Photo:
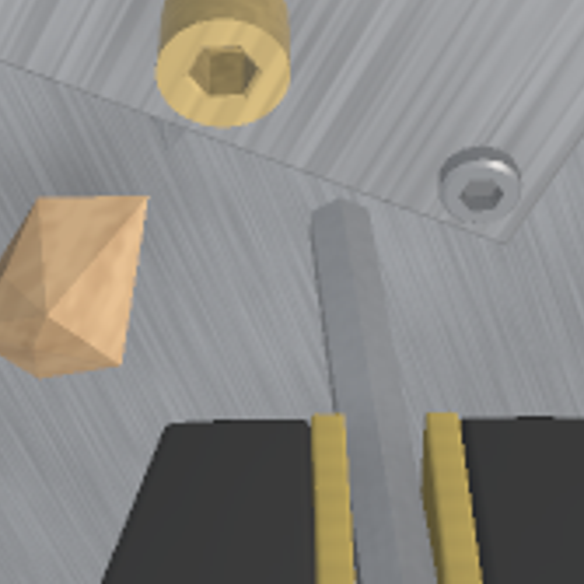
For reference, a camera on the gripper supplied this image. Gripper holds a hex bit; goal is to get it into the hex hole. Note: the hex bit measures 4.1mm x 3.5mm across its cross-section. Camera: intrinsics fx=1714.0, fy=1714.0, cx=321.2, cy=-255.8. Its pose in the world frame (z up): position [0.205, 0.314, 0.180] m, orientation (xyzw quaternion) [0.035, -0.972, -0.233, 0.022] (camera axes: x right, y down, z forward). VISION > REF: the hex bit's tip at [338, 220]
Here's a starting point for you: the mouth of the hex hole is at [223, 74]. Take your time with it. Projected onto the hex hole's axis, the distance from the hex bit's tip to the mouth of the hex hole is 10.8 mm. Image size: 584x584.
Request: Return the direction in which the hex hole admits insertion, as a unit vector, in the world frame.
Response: [0.00, 0.00, -1.00]

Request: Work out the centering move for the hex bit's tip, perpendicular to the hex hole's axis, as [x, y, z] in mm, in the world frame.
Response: [7.4, -2.2, 0.0]

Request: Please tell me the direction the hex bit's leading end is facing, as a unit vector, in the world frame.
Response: [0.07, 0.04, -1.00]

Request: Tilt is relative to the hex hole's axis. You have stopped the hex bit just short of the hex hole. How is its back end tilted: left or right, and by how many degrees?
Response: Right, 4.0°

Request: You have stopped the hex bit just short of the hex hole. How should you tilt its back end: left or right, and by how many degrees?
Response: Left, 4.0°

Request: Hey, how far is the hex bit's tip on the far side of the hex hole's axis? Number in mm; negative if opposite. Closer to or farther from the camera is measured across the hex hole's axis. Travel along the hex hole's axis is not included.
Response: 2.7

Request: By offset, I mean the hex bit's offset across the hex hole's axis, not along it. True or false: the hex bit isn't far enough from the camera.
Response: False

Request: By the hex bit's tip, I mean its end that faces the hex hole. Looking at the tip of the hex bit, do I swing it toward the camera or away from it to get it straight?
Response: Toward

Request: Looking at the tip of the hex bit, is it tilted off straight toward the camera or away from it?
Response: Away

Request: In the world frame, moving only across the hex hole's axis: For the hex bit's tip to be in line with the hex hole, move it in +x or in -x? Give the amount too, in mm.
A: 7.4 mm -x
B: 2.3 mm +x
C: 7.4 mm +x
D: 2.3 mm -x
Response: C
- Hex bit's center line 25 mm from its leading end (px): [395, 575]
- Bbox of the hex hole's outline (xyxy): [190, 48, 255, 99]
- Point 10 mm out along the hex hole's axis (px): [219, 178]
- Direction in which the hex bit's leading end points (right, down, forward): [-0.10, -0.42, 0.90]
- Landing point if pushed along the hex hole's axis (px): [333, 106]
